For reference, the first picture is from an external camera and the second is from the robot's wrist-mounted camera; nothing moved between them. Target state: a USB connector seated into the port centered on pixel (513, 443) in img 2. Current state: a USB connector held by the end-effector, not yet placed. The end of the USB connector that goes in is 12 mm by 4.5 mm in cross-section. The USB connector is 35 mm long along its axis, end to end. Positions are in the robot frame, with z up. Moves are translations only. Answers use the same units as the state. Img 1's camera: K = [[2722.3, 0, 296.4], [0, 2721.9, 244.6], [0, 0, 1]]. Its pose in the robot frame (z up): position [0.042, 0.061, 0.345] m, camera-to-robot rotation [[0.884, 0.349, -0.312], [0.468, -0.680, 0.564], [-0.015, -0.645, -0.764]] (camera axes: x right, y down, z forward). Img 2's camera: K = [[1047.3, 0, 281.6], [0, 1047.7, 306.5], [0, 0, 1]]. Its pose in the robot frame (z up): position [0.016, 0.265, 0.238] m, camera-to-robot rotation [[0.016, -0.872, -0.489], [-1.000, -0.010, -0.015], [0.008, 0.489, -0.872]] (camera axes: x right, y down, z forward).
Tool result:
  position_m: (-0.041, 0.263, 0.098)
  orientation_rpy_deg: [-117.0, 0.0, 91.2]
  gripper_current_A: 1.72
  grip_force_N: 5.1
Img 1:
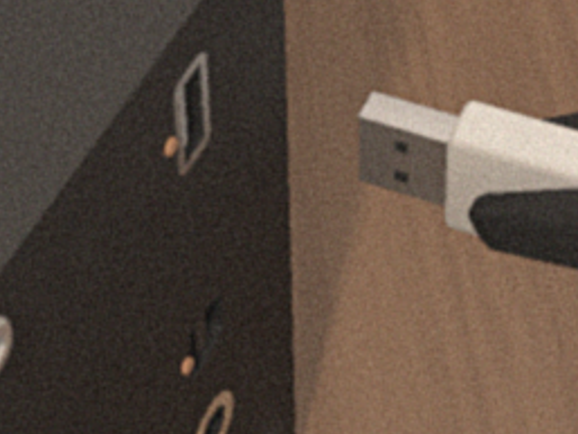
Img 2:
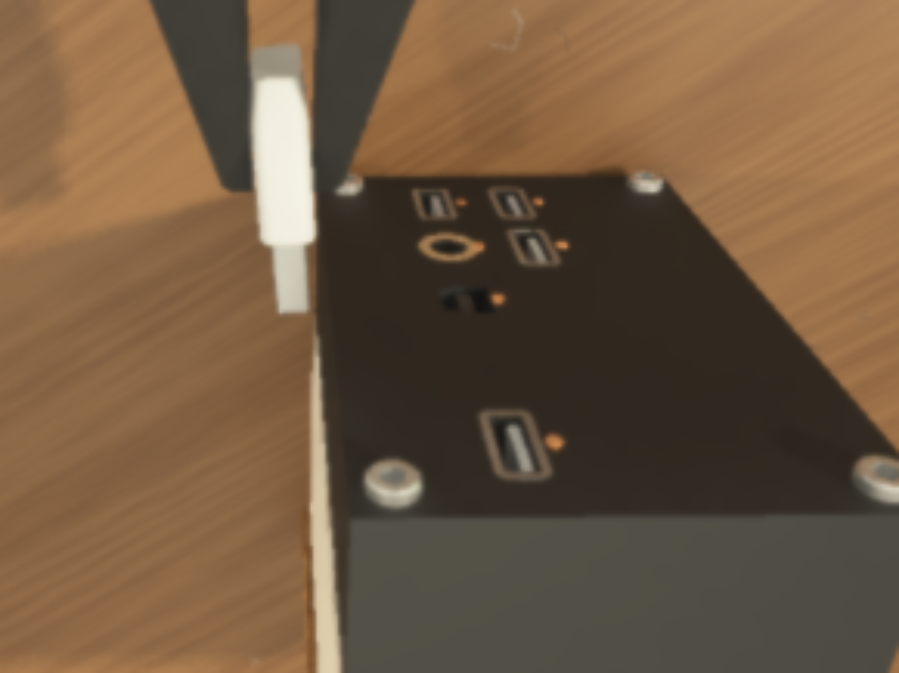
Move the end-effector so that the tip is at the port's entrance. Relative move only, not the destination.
(-0.007, -0.028, 0.028)
